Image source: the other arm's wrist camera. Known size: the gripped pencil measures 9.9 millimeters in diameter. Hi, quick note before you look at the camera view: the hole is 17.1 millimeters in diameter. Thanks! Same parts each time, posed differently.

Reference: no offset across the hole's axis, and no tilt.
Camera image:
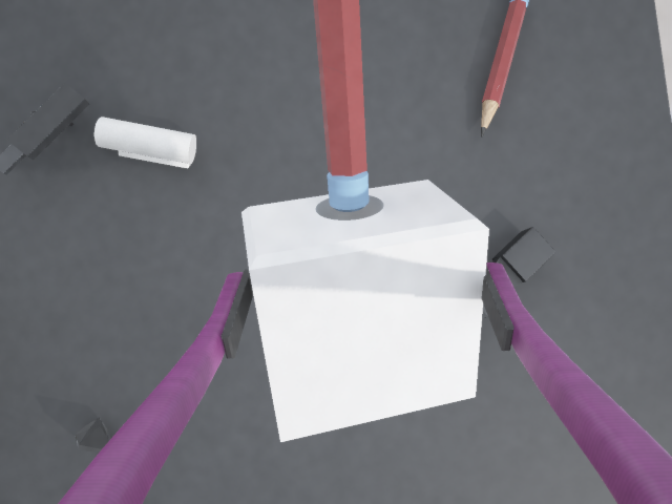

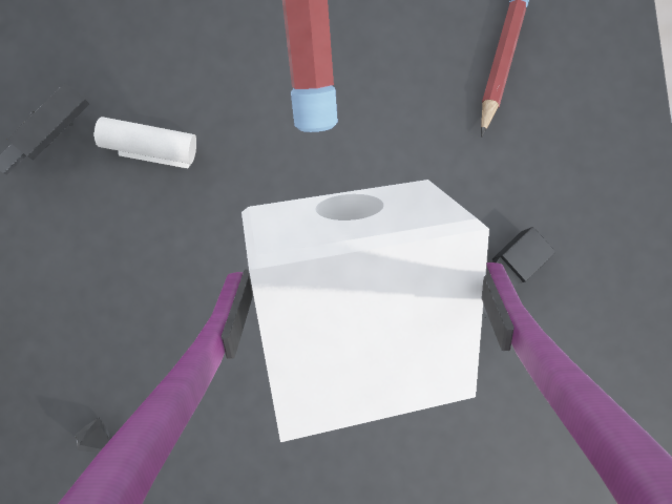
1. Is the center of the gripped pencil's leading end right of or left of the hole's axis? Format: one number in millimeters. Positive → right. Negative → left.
-6
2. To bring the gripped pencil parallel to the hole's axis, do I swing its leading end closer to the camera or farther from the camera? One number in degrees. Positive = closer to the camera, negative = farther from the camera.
0.0
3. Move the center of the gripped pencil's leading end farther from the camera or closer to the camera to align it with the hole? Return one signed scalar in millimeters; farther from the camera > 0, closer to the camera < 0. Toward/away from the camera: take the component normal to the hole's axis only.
1
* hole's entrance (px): (349, 206)
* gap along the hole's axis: 20 mm

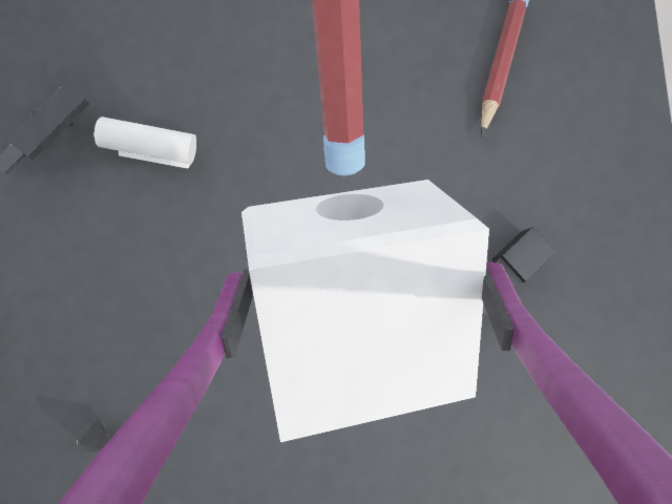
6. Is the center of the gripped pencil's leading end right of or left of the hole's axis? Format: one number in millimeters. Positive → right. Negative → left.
0
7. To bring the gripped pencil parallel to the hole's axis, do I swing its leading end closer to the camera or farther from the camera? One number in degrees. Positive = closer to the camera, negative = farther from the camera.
14.7
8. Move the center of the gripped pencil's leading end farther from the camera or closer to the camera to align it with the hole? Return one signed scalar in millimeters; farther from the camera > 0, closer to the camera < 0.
-5
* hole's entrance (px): (349, 206)
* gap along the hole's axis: 9 mm

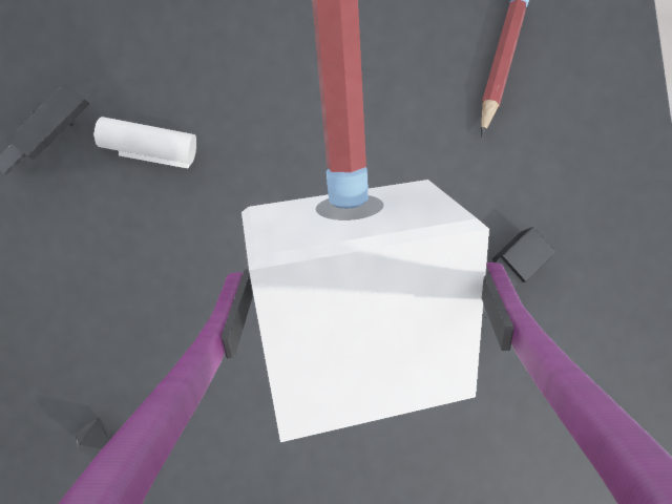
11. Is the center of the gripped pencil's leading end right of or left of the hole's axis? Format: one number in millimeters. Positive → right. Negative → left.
0
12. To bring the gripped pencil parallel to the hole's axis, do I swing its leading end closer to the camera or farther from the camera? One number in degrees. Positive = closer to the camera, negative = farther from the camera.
-0.2
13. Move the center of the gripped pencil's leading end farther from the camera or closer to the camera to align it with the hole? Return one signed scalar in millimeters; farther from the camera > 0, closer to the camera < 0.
0
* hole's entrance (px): (349, 206)
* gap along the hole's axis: 1 mm

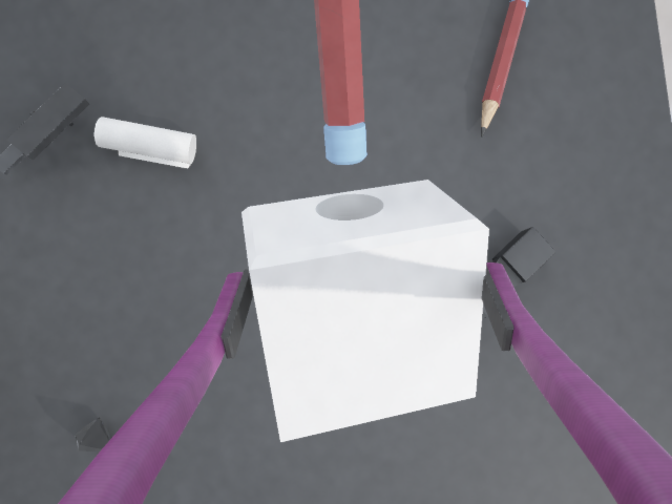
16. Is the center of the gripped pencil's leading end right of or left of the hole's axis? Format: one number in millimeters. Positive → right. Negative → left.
0
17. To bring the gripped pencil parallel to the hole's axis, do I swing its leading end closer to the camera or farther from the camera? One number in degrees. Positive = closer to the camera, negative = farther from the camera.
0.0
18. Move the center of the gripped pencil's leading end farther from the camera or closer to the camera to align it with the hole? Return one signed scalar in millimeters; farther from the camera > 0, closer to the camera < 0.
-2
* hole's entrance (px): (349, 206)
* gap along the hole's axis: 11 mm

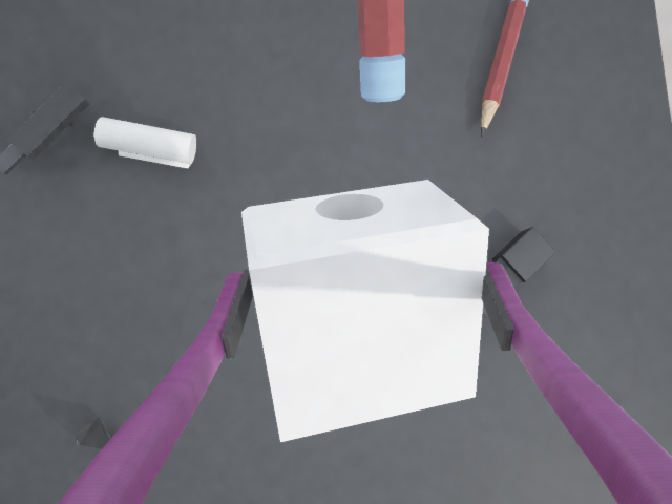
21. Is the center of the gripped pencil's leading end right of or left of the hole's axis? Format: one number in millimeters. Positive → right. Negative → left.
9
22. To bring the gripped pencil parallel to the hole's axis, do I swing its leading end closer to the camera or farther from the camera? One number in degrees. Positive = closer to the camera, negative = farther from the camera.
0.0
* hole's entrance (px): (349, 206)
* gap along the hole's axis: 25 mm

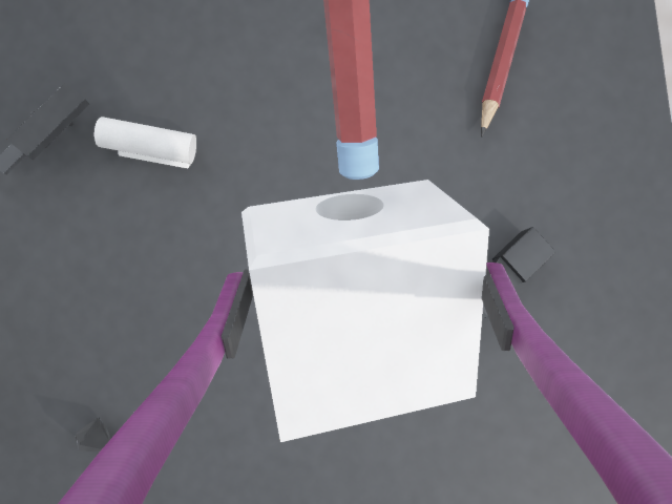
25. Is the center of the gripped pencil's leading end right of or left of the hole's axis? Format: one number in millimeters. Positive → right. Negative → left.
3
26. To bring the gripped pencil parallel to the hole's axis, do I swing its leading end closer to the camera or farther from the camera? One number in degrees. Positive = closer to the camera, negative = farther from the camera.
2.6
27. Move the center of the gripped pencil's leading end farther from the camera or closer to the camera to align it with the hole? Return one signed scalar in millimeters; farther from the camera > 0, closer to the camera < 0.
-3
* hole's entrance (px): (349, 206)
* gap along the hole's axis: 7 mm

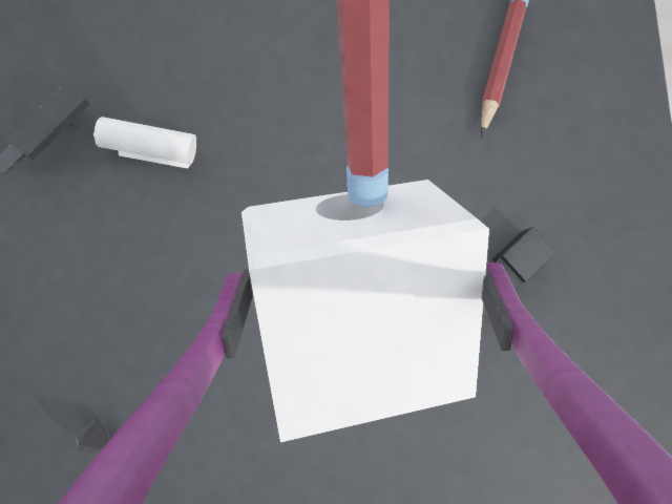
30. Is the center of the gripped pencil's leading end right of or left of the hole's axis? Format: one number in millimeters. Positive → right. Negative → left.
5
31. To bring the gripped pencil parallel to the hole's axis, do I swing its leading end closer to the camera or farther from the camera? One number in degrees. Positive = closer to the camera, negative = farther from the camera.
16.6
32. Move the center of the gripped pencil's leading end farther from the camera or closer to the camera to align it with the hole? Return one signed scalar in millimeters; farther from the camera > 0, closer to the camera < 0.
0
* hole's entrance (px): (349, 206)
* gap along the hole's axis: 2 mm
